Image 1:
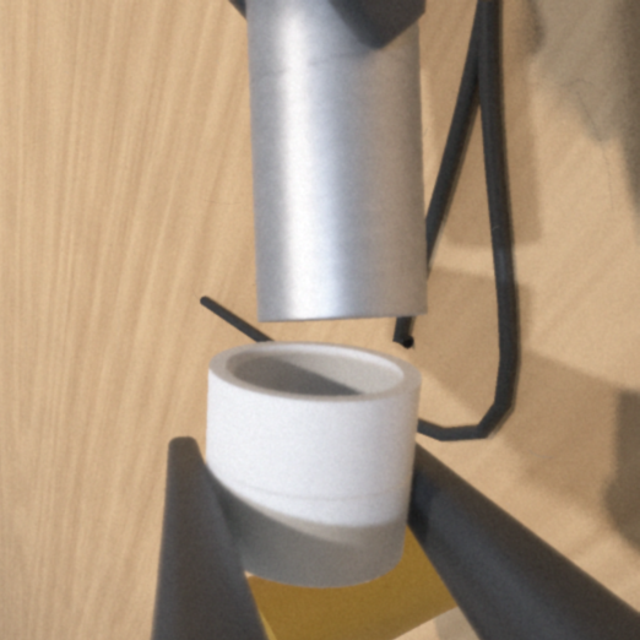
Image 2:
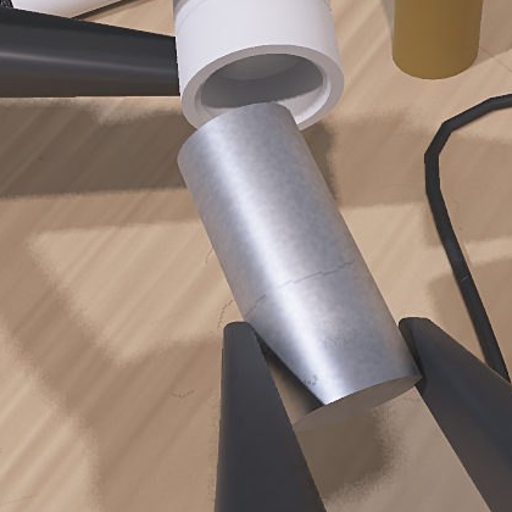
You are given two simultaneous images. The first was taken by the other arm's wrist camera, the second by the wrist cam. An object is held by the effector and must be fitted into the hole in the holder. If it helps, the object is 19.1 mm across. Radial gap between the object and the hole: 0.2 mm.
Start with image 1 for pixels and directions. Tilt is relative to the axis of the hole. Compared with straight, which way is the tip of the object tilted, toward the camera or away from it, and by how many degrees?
Toward the camera, 15°
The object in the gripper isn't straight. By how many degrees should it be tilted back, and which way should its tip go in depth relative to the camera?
15°, tip away from the camera
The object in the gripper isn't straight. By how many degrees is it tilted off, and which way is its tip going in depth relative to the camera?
15°, tip toward the camera
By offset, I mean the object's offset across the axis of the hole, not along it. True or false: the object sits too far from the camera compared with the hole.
False
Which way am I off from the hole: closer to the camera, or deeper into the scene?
Closer to the camera.
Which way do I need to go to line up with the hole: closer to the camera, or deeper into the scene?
Deeper into the scene.
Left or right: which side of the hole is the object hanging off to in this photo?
right
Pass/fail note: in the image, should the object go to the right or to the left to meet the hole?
To the left
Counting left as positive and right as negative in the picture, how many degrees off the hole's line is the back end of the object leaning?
6°
